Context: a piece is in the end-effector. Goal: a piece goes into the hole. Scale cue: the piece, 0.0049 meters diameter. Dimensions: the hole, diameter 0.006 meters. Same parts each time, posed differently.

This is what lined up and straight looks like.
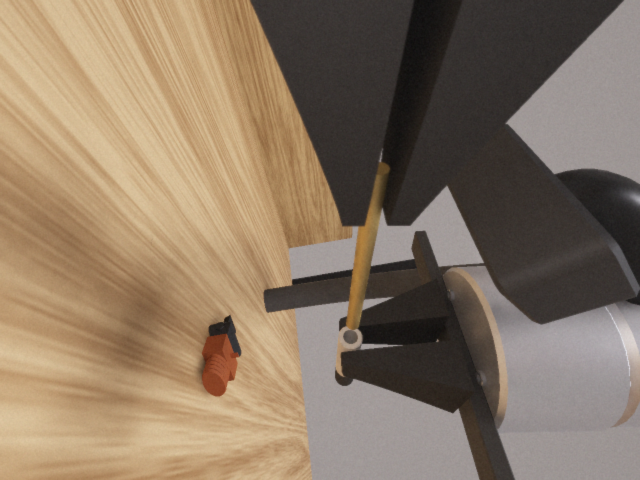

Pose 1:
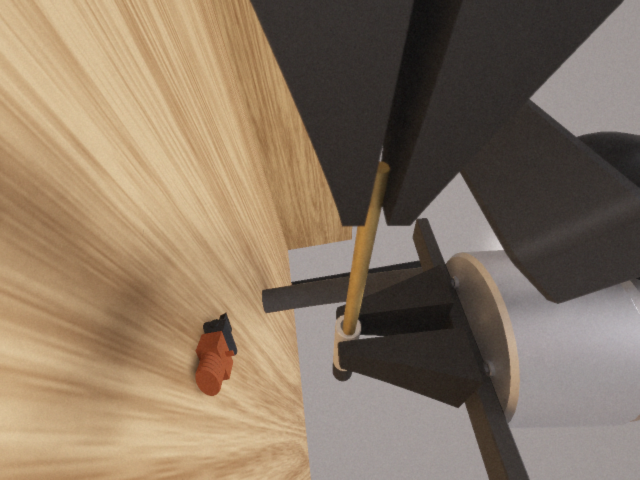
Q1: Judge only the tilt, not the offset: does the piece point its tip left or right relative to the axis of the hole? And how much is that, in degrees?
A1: Left, 1°
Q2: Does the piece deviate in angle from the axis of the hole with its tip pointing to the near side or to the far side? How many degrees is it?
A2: Near side, 2°
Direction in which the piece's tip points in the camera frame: [-0.01, 0.71, 0.70]
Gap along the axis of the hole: 0.9 mm

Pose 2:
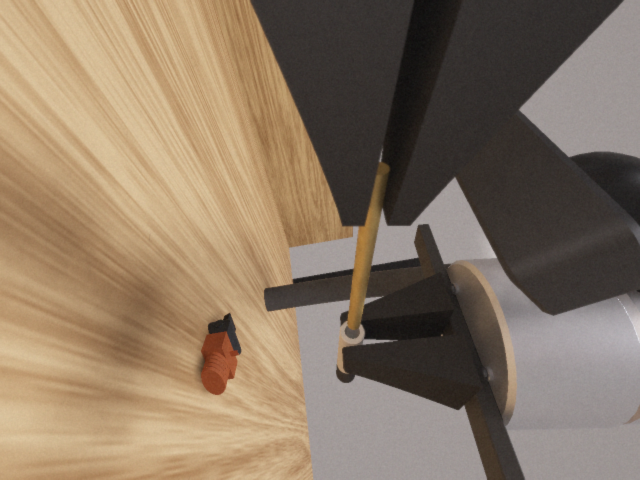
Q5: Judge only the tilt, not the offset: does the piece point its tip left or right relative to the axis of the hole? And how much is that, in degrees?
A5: 0°
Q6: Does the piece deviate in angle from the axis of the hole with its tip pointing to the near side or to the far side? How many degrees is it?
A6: 0°
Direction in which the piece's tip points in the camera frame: [0.02, 0.68, 0.73]
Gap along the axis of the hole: 6.3 mm

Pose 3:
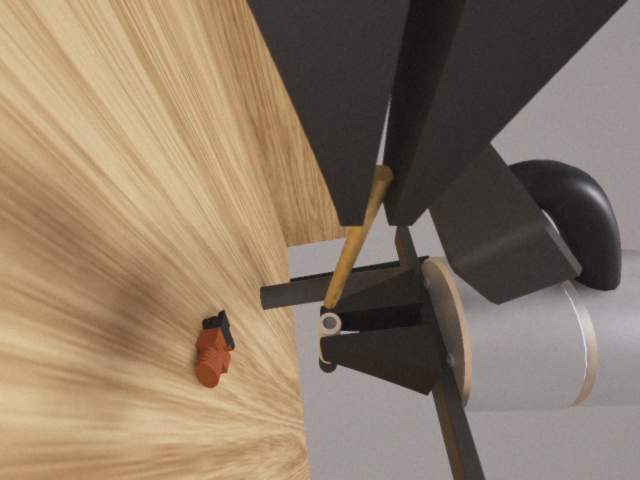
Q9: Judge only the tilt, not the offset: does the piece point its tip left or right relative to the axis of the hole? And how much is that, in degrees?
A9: Left, 8°
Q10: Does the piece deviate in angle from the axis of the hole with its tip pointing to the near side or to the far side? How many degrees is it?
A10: Far side, 8°
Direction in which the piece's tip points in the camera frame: [-0.12, 0.57, 0.81]
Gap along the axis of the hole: 13.6 mm

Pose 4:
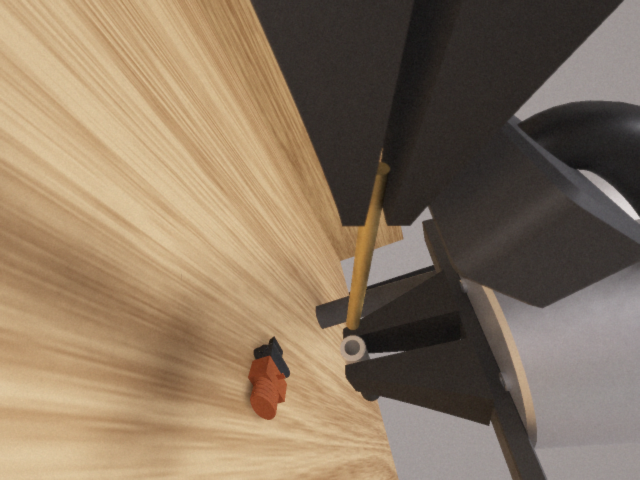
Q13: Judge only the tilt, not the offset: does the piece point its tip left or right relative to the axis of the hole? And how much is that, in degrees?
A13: Left, 14°
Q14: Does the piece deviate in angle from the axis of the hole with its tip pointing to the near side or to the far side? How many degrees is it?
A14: Far side, 7°
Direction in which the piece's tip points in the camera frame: [0.02, 0.68, 0.73]
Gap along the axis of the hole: 4.8 mm

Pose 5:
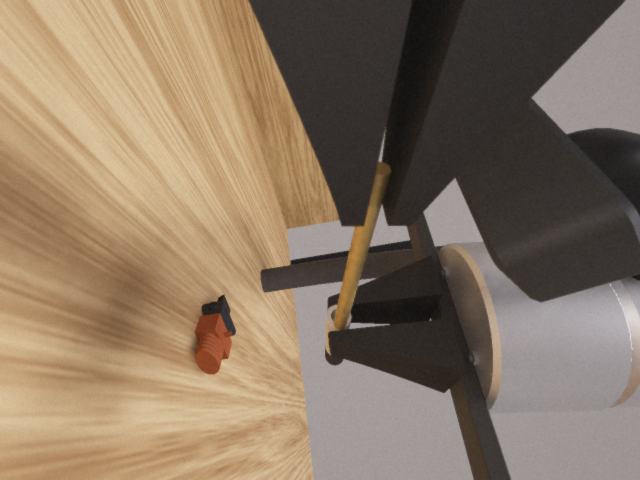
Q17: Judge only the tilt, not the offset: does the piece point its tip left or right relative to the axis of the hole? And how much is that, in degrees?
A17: Left, 4°
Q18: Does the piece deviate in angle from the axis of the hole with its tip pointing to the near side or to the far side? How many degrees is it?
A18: Near side, 4°
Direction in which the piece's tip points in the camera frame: [-0.06, 0.68, 0.73]
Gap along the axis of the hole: 0.6 mm

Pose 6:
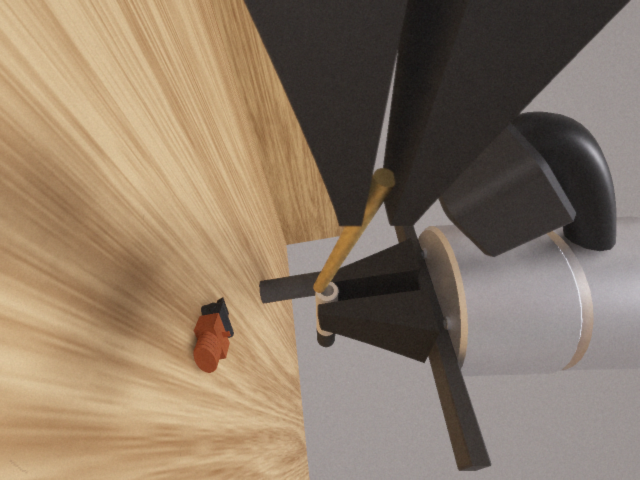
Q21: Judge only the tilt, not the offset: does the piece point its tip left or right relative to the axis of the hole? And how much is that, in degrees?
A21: Left, 12°
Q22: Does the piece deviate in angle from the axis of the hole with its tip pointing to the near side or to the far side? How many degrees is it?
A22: Far side, 15°
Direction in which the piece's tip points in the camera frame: [-0.19, 0.47, 0.86]
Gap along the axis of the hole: 6.3 mm

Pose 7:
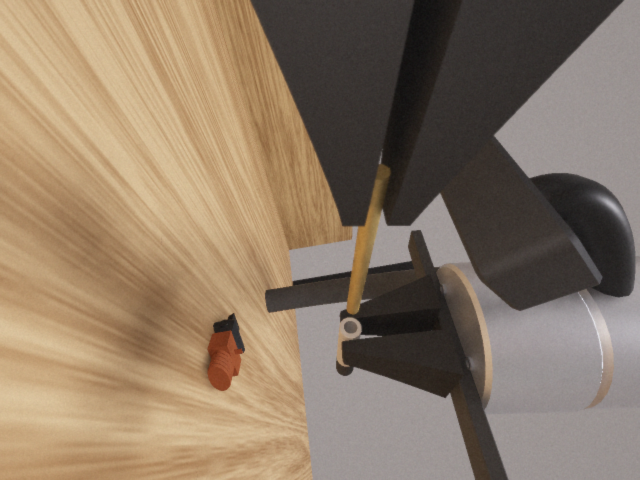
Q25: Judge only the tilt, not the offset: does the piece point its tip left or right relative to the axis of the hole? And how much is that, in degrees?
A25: Left, 1°
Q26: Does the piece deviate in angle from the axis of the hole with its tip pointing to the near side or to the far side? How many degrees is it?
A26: Far side, 7°
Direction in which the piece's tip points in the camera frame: [0.02, 0.60, 0.80]
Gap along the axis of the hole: 18.1 mm
